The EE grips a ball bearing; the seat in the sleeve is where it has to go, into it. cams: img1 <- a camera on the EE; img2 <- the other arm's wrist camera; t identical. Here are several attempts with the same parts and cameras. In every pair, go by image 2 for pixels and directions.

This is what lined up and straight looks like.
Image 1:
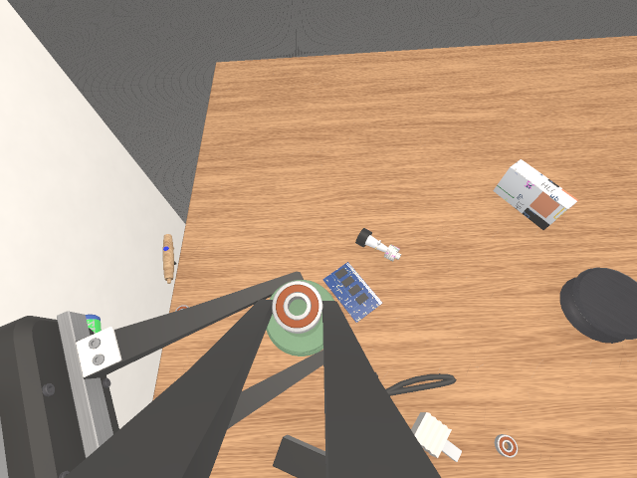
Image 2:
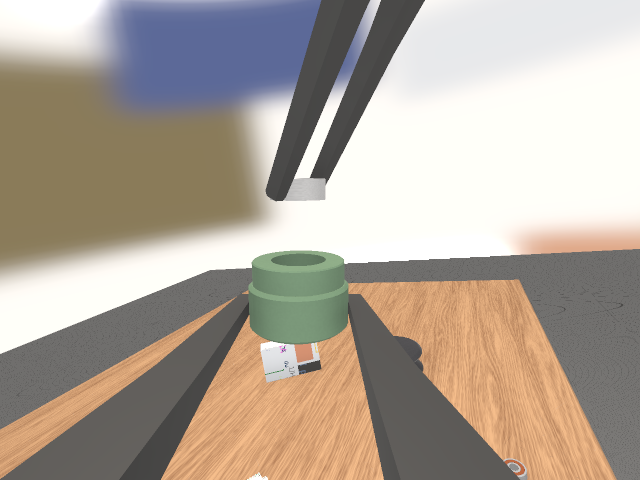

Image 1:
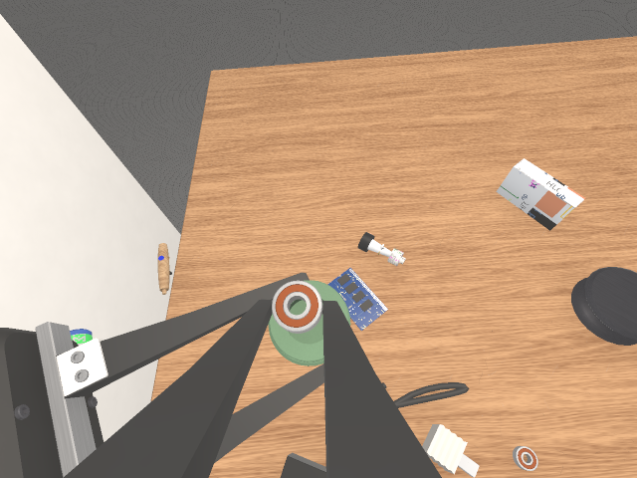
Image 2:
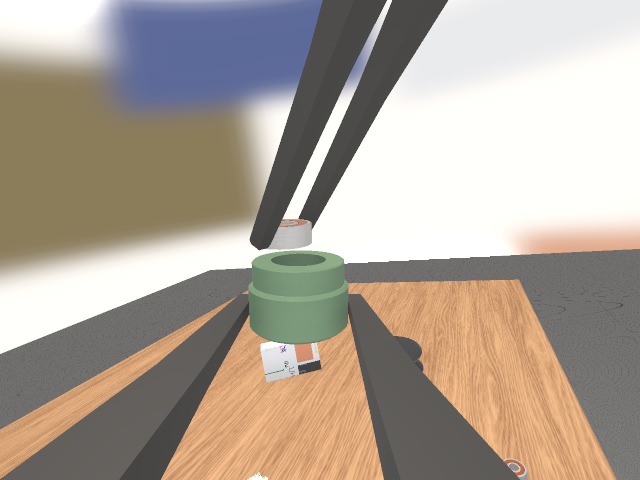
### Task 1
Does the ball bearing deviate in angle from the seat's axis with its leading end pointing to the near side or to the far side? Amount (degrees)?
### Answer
Far side, 2°
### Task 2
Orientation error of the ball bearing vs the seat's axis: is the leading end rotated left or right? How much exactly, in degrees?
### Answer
Right, 1°
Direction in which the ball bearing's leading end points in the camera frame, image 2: [0.02, 0.98, 0.21]

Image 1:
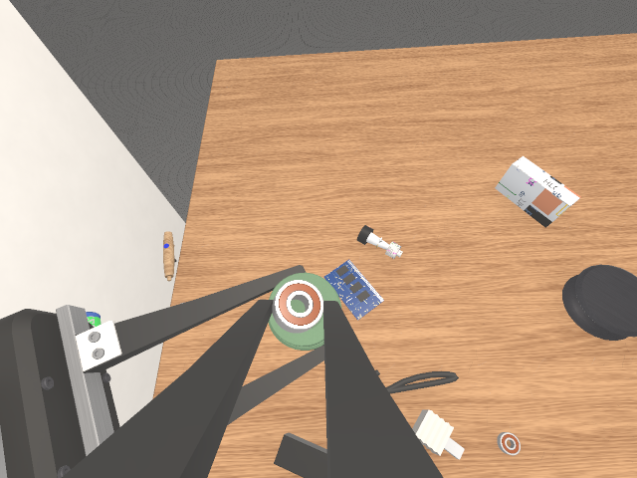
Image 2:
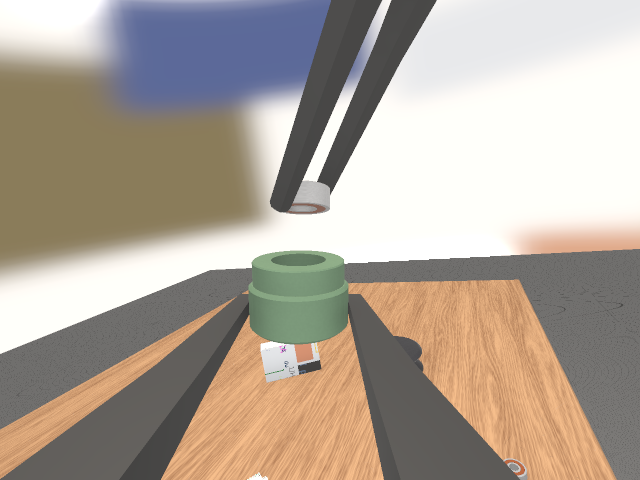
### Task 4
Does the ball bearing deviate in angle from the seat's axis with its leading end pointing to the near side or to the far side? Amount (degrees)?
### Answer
Near side, 17°
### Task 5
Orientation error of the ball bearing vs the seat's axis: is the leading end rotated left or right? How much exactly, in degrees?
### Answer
Left, 1°
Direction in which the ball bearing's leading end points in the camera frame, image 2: [0.00, 0.99, -0.12]
